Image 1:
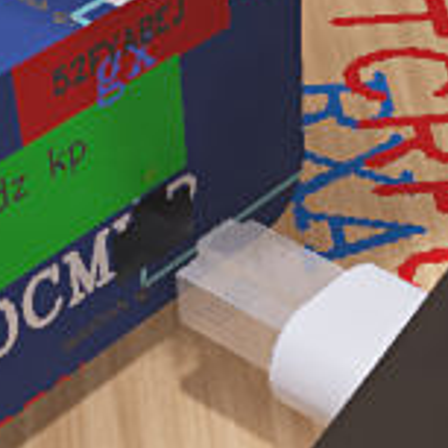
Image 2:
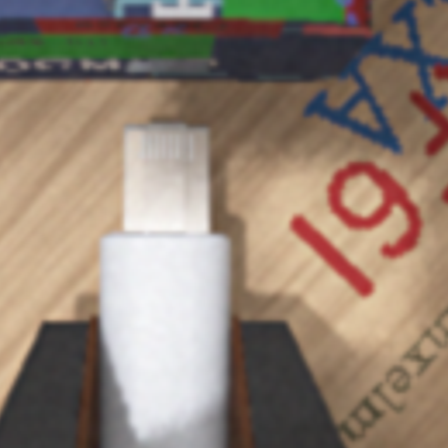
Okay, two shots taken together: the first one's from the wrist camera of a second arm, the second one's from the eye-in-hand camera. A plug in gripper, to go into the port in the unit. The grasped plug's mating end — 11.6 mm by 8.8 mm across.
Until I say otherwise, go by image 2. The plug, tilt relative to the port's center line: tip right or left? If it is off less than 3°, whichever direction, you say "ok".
ok
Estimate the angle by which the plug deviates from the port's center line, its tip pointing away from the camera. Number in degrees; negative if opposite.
0
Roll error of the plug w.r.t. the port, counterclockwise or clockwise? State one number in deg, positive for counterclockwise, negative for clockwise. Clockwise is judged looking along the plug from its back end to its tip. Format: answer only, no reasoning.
0
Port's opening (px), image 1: (153, 235)
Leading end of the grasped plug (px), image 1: (214, 269)
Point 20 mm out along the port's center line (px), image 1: (296, 314)
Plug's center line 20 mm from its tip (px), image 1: (362, 350)
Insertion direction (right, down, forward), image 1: [-0.81, -0.44, 0.38]
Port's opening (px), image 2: (167, 67)
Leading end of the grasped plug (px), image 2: (166, 128)
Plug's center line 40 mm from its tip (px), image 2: (164, 414)
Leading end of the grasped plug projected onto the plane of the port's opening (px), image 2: (167, 66)
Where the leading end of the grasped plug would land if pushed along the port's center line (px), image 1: (153, 235)
